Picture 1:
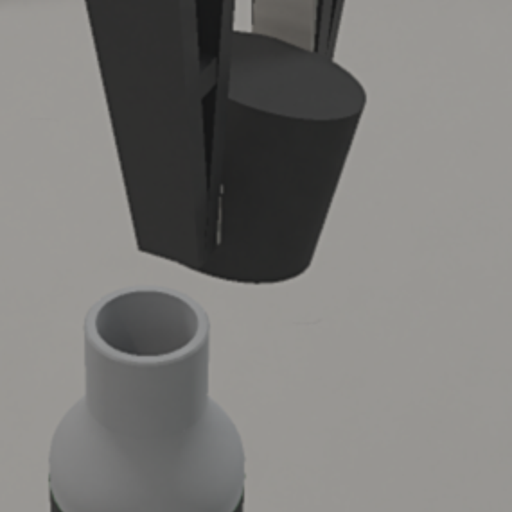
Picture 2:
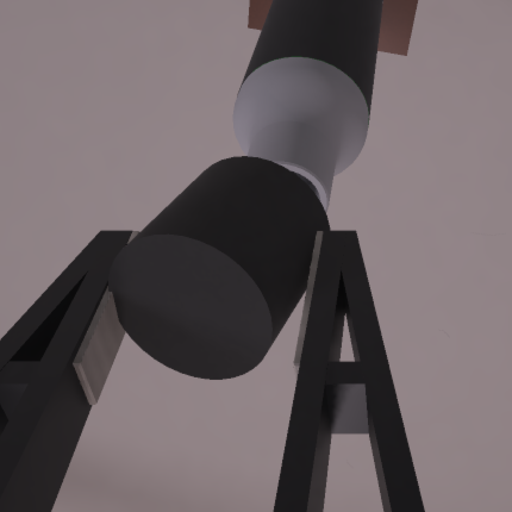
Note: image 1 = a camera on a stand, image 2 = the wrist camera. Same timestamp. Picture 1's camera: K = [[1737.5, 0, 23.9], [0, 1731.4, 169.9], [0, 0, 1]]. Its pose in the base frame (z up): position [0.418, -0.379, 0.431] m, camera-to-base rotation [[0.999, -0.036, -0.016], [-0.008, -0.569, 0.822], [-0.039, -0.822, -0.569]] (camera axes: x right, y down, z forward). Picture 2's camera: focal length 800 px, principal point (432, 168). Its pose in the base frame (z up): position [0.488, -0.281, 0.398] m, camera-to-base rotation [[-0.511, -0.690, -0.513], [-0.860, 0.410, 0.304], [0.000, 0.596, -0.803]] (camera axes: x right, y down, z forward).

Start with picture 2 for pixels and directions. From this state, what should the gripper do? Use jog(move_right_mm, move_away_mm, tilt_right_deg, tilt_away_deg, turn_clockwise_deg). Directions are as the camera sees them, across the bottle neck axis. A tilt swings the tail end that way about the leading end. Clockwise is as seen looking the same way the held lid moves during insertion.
jog(2.4, 9.4, 15, 5, 0)
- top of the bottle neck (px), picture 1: (146, 322)
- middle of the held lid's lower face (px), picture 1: (221, 234)
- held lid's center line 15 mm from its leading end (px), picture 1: (257, 117)
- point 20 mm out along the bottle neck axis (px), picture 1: (147, 188)
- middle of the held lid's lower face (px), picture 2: (260, 222)
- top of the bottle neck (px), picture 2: (282, 199)
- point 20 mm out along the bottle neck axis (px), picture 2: (261, 286)
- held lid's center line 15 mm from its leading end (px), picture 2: (210, 283)
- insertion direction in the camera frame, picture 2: [0.00, -0.60, 0.80]
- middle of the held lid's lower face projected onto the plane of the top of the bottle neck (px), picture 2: (279, 151)
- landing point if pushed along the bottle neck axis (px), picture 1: (217, 349)

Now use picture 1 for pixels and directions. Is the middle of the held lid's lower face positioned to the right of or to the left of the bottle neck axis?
right

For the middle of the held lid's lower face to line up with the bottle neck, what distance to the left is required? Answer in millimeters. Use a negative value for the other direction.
8
